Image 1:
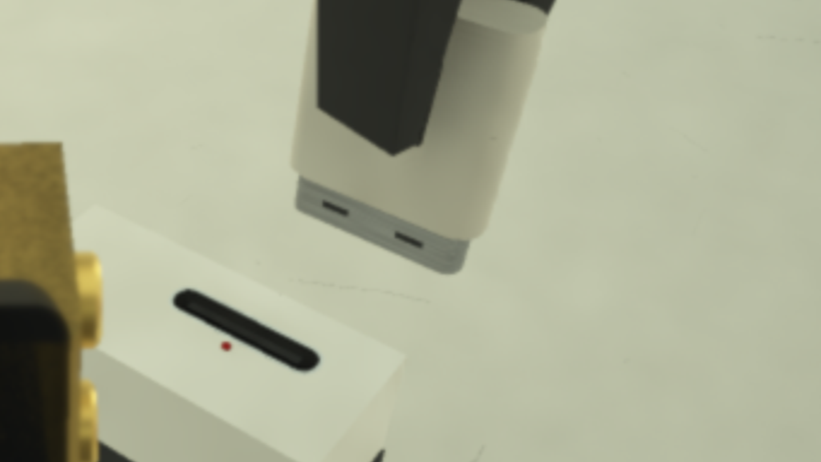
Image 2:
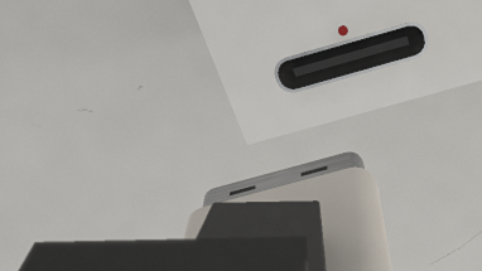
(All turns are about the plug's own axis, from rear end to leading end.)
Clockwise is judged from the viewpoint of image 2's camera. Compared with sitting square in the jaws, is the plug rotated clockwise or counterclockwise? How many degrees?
counterclockwise, 15 degrees
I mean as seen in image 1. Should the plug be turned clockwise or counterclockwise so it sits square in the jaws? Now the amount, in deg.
clockwise, 15 degrees
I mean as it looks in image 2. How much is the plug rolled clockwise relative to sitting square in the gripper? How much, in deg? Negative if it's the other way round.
-15
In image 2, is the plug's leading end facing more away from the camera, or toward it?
away
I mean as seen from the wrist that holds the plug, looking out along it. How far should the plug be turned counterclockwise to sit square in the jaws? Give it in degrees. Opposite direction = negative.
-15
